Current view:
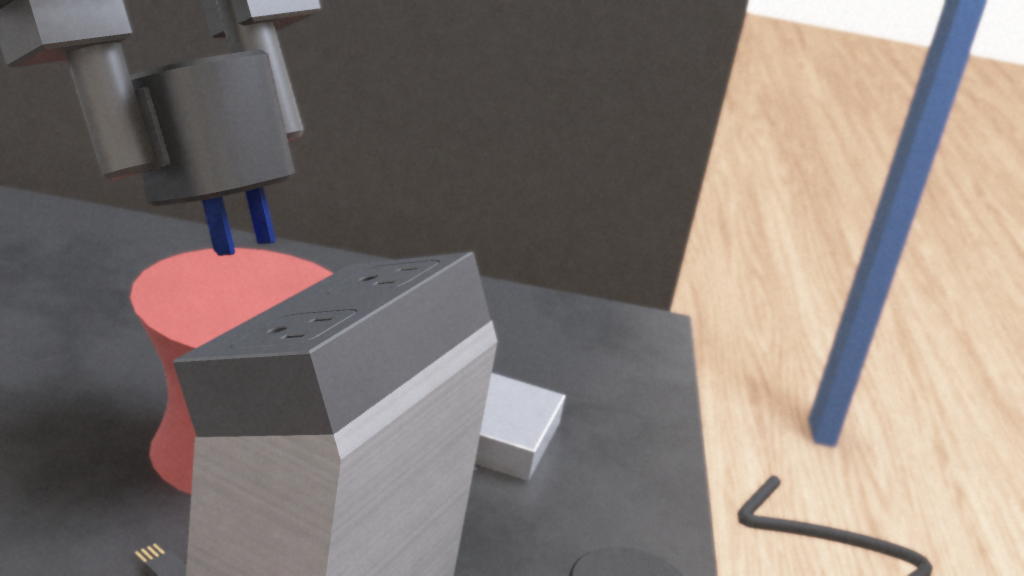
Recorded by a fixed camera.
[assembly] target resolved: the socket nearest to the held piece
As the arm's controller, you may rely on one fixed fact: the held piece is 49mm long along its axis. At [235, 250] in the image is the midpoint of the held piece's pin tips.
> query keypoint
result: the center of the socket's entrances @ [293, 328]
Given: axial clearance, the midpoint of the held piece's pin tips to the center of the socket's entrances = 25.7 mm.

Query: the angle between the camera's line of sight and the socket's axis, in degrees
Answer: 77

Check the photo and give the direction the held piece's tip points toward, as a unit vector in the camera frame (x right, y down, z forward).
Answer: [0.19, 0.97, 0.17]

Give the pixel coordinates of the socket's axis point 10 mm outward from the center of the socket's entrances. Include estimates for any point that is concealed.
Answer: [283, 293]

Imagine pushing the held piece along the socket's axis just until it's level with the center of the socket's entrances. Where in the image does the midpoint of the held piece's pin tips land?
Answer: [263, 342]

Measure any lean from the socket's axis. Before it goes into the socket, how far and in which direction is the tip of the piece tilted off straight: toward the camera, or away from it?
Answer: 4° toward the camera

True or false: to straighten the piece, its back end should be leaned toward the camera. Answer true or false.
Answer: true

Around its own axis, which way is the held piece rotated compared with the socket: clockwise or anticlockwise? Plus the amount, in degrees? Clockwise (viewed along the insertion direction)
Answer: 13° clockwise

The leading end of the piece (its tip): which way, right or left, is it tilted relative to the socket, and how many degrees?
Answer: Left, 3°

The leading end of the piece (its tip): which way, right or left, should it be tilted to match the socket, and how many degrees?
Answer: Right, 3°

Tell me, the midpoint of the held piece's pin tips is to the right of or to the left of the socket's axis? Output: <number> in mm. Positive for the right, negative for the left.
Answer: -9

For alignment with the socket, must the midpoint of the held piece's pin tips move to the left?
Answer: No

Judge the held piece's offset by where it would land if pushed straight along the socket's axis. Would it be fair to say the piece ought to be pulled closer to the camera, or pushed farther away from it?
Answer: pushed
